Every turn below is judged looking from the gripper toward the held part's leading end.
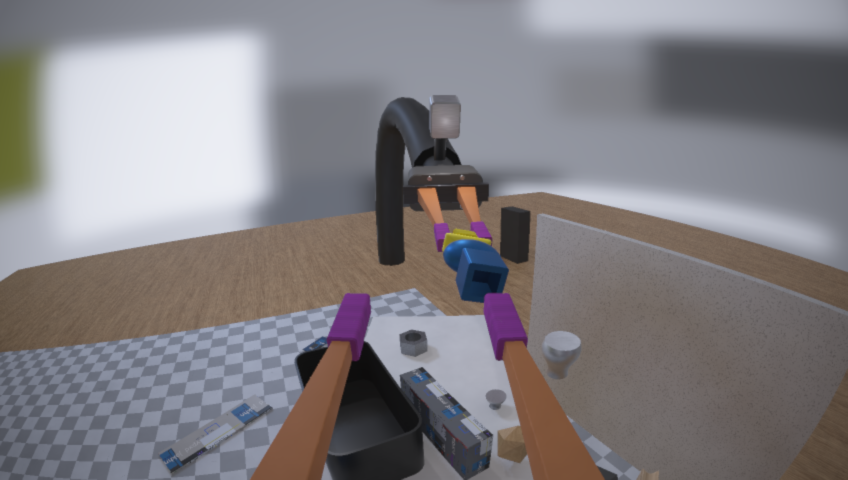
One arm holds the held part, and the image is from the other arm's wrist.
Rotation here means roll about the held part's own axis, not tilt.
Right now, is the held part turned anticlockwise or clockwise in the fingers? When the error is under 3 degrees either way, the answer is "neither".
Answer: anticlockwise

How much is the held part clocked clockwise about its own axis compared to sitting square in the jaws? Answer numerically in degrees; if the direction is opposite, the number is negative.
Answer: -12
